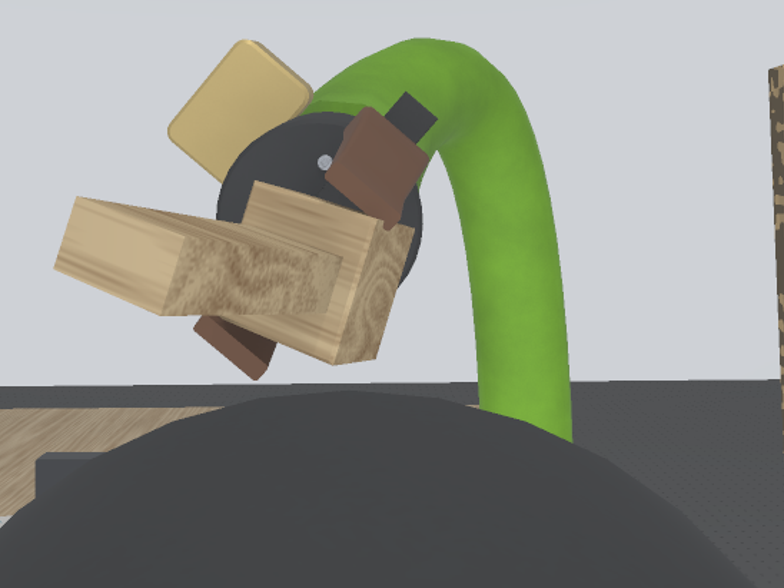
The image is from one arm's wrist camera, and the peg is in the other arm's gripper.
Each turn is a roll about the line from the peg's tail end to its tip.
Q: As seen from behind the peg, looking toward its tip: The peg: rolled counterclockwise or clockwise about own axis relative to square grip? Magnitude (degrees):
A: Clockwise, 25.4°
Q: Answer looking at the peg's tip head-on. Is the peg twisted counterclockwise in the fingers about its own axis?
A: Yes
